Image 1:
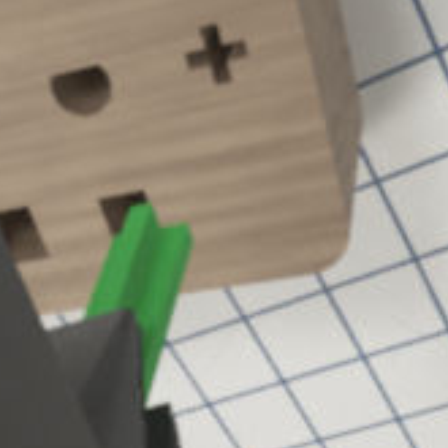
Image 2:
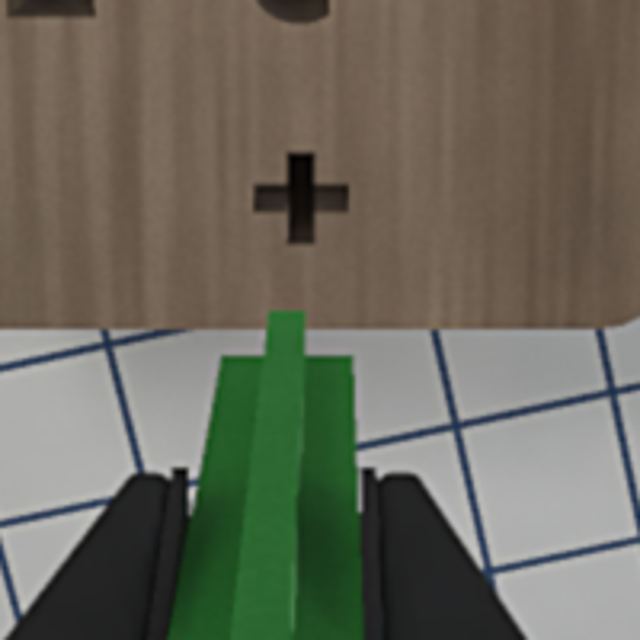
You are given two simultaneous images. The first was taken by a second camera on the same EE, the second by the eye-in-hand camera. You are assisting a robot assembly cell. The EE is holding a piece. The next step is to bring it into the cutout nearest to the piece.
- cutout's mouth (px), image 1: (216, 55)
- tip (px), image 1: (154, 236)
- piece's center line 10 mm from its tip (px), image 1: (141, 275)
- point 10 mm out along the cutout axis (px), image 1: (208, 78)
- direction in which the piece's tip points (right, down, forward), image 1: [0.21, -0.67, 0.71]
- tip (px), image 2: (287, 371)
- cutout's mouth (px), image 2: (300, 198)
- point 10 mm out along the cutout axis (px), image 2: (298, 219)
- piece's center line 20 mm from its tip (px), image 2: (280, 461)
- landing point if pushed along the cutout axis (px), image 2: (300, 199)
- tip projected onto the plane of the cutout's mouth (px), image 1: (216, 55)
